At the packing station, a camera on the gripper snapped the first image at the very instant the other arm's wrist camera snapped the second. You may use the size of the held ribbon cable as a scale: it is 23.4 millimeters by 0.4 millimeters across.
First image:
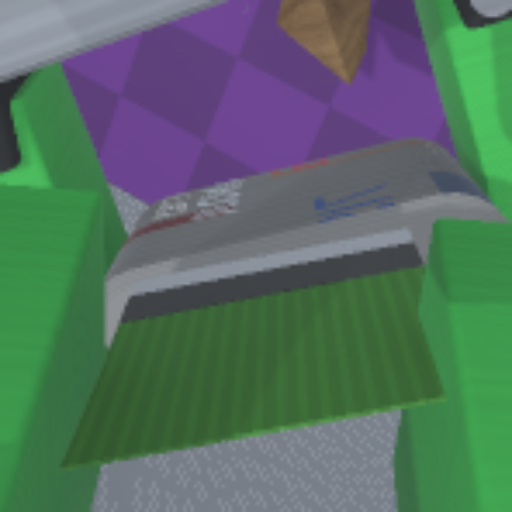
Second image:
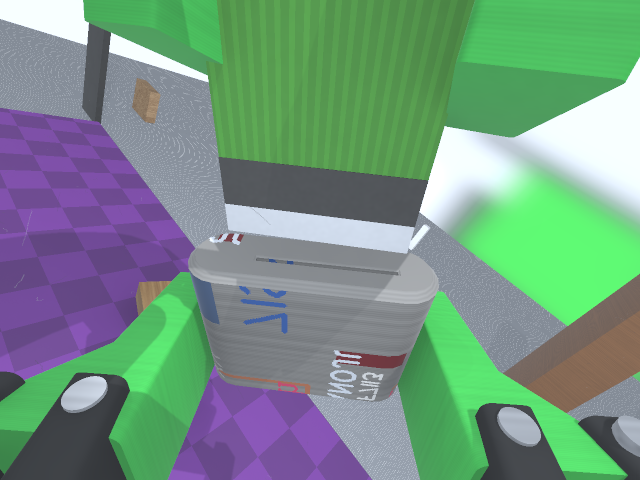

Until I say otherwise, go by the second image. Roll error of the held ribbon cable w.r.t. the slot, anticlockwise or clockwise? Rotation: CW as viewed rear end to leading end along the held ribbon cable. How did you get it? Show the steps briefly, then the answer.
Across its leading end, its midline runs from (233,229) to (402,252)
Matched to the slot, that would run from (231,232) to (401,249)
So it's rolled about 3° clockwise
Final answer: clockwise
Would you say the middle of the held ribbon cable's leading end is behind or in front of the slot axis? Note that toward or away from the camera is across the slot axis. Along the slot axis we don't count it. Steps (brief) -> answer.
The second image: leading end at (315,240), slot at (326,265)
The first image: leading end at (272,256), slot at (272,296)
Let g be the gap along the axis, d the offset away from the second image's camera, and s the offset to the right in the second image
s ≈ -1.9 mm
In the second image it looks 3.0 mm out along the axis: 0.75 g + 0.67 d + 0.02 s = 3.0
In the first image it looks -3.3 mm out along the axis: 0.31 g + 0.9 d + 0.3 s = -3.3
Solving: g = 9.8 mm, d = -6.4 mm
Final answer: in front
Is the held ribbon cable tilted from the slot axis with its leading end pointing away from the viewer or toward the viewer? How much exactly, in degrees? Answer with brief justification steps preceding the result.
Leading end at (315,240)
20 mm back along its center line: (328,64)
If it were straight, that would be at (327,65)
The difference has a component of 0.8 px away from the viewer
At about 1.65 px/mm, that's 0.8 / 1.65 = 0.5 mm
Its rear end leans asin(0.5 / 20) = 1° that way, so its leading end points toward the viewer
Final answer: 1 degree toward
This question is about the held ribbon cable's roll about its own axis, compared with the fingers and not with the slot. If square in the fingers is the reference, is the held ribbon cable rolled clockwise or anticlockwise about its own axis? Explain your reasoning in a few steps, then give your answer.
Across its leading end, its midline runs from (233,229) to (402,252)
Square in the fingers, that would run from (243,218) to (400,266)
So it's rolled about 16° anticlockwise
Final answer: anticlockwise
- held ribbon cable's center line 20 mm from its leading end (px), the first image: (269,347)
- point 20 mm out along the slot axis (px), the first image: (269,379)
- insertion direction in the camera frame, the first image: [0.02, -0.11, 0.99]
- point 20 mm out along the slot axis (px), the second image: (338,147)
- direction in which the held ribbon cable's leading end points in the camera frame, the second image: [-0.06, 0.81, 0.59]
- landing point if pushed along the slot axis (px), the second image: (312,292)
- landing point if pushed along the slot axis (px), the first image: (273,227)
